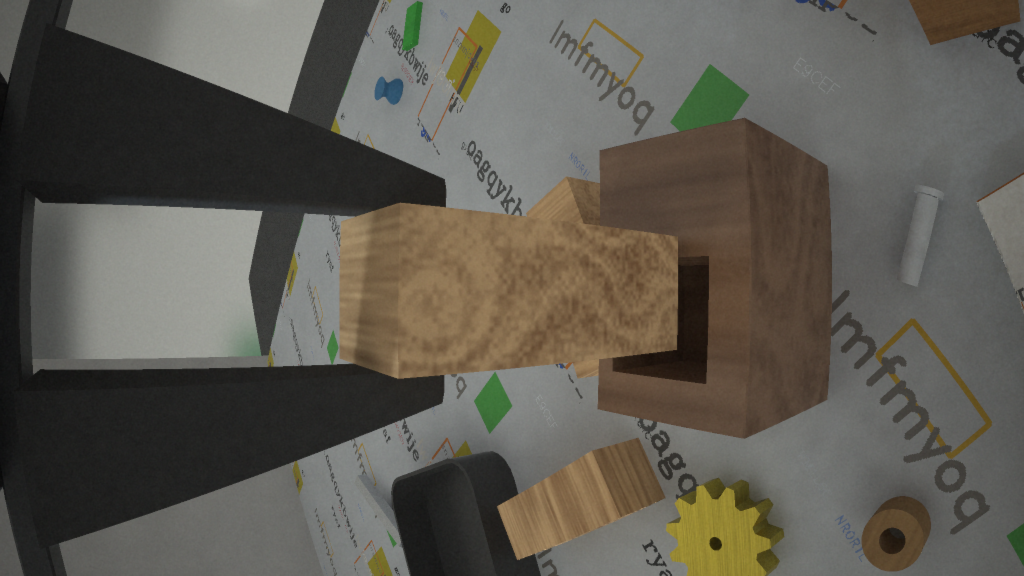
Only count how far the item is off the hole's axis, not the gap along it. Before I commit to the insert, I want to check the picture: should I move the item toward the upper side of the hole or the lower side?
Move it toward the lower side in the picture.
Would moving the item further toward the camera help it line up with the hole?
Yes
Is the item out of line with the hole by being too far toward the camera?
No
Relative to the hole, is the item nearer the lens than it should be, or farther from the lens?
Farther
